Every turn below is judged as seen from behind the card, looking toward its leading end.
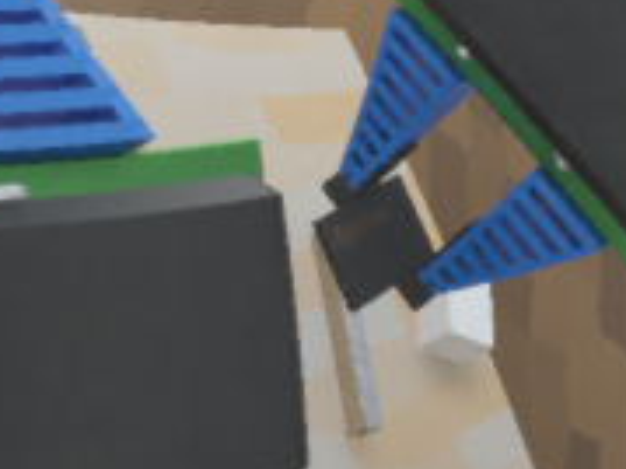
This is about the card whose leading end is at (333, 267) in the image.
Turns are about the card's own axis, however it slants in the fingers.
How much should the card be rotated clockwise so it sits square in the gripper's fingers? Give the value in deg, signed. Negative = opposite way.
16

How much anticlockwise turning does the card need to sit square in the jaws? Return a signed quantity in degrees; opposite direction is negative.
-16
